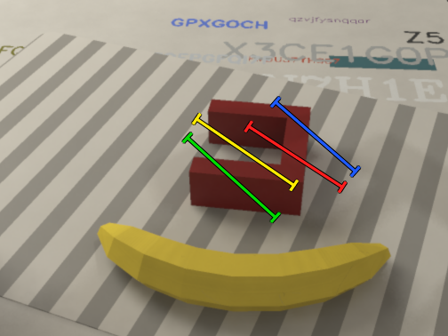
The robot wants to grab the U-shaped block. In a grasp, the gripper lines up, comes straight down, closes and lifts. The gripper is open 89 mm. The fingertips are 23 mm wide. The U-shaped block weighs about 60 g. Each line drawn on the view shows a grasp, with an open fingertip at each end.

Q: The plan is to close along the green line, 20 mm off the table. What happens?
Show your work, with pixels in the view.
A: Open fingertips: (187, 137) and (275, 217)
Way in: clear.
The fingers overlap it by 6 mm from their tips.
Width at the pads: 40 mm
Once gripped, the pads press on it head-on.
Weight: about 60 g
Center of mass: (264, 155), 35 mm horizontally from the middle of where it's gripped
The pads can hold that.
Answer: It's held firmly, and lifts cleanly.
